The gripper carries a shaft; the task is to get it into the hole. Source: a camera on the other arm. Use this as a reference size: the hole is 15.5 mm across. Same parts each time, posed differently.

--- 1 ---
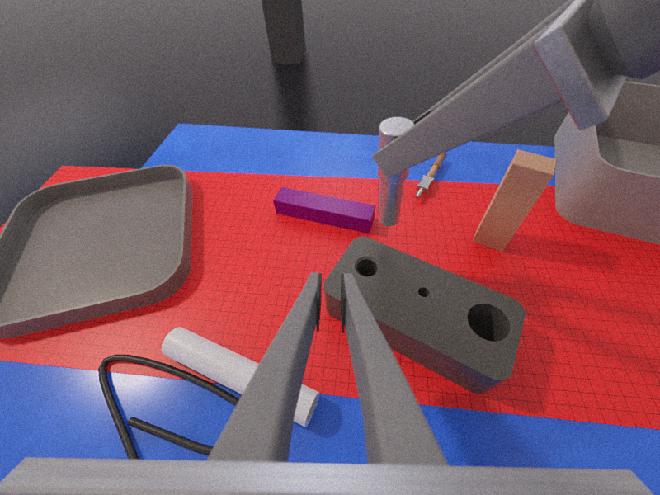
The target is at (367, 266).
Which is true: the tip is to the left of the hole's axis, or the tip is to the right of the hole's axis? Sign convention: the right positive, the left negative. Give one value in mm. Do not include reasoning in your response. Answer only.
11
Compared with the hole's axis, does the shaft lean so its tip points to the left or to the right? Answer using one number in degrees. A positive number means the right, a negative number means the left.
3
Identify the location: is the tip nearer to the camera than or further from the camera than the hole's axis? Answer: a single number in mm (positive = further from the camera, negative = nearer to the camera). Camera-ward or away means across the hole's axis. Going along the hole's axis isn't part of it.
28
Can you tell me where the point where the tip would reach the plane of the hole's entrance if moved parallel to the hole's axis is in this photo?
(385, 239)
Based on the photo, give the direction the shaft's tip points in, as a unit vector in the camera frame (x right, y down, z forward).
[0.08, 0.64, 0.76]

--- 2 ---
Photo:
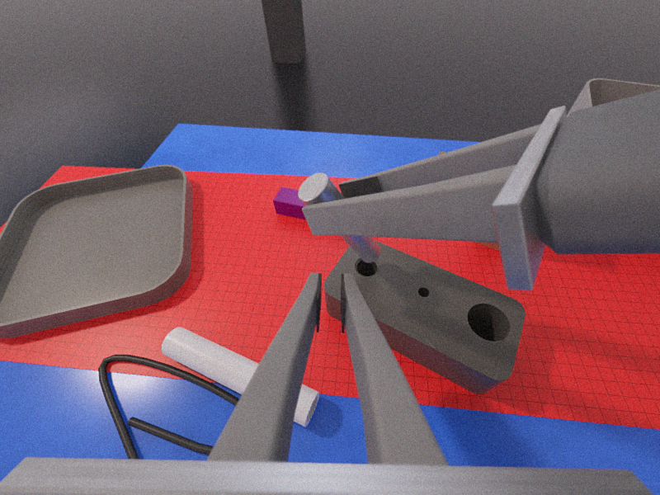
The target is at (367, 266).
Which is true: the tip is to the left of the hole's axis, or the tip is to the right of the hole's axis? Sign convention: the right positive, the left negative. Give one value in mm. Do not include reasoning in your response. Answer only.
2
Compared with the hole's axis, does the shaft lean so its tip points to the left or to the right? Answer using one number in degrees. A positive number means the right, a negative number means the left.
29
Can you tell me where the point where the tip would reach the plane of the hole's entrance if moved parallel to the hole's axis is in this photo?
(370, 266)
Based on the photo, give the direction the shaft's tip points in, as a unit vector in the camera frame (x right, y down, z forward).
[0.52, 0.52, 0.68]

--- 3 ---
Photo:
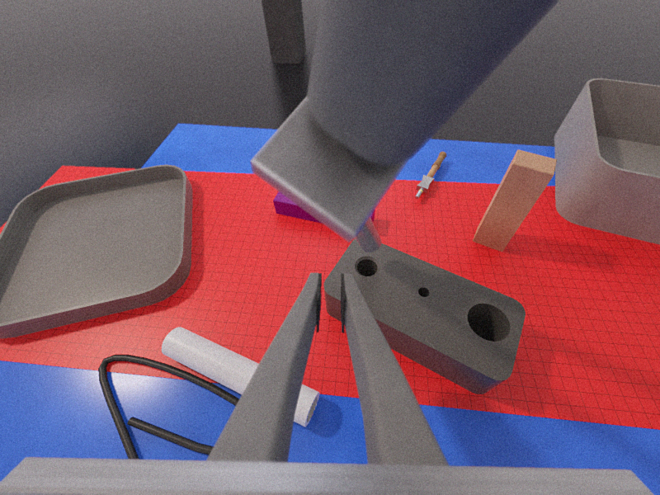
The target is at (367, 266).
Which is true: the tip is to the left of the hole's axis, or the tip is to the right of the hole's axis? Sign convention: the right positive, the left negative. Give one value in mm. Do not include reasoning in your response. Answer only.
1
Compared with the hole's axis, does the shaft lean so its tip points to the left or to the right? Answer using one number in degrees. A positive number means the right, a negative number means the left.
20
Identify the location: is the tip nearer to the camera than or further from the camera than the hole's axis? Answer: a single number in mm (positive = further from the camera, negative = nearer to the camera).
4
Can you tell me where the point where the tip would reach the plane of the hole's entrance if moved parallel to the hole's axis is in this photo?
(369, 262)
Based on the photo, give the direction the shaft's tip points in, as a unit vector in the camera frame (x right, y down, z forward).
[0.39, 0.52, 0.76]
